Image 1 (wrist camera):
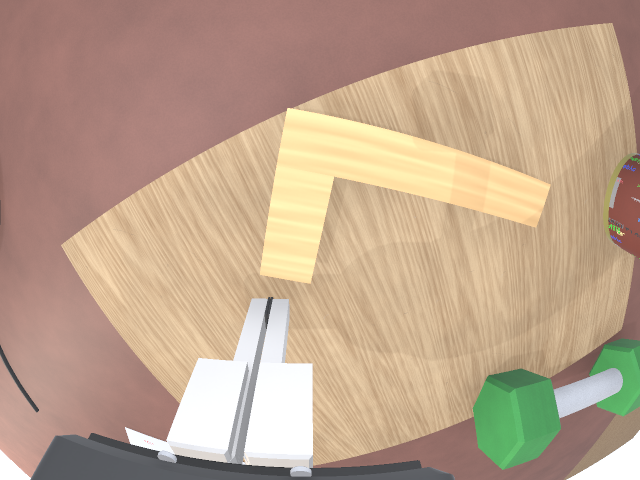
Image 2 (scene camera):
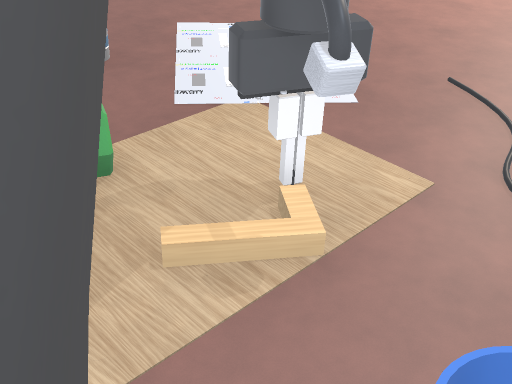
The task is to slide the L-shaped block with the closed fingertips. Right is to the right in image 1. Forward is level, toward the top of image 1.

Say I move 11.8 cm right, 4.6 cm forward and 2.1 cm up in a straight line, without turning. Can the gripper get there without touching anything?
Yes.
